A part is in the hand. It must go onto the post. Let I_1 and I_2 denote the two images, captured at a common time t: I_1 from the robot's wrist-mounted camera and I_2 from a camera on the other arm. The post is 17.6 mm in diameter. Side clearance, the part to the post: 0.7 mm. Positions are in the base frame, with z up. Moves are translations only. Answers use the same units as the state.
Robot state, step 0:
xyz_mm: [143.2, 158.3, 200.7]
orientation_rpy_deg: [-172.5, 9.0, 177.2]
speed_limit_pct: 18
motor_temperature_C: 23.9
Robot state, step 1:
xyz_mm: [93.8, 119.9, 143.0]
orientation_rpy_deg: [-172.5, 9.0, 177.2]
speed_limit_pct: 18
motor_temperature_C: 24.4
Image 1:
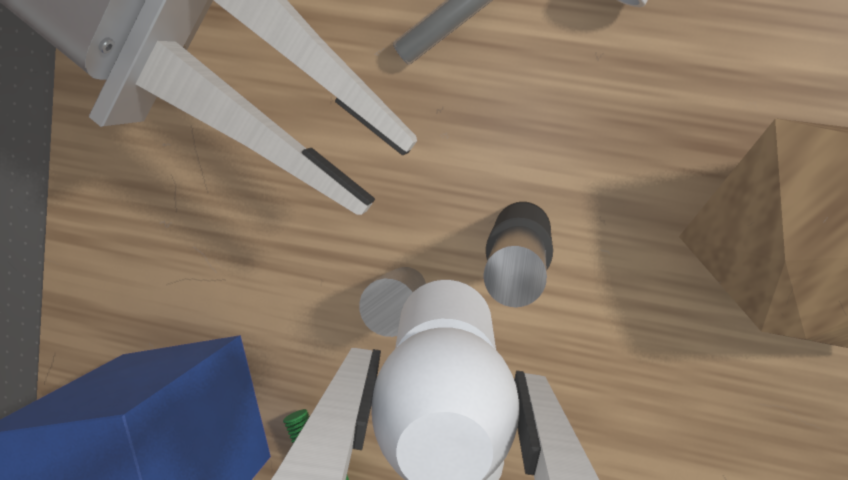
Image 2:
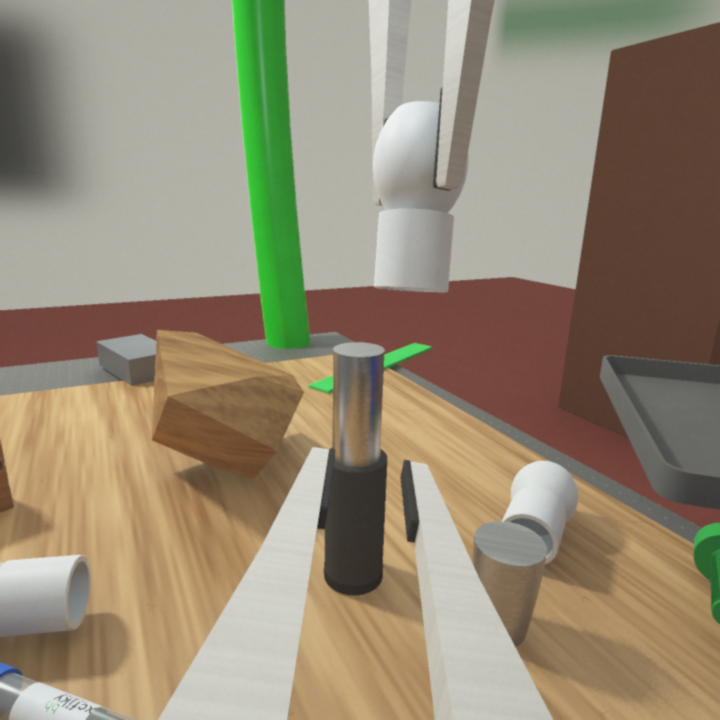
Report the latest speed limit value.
18%
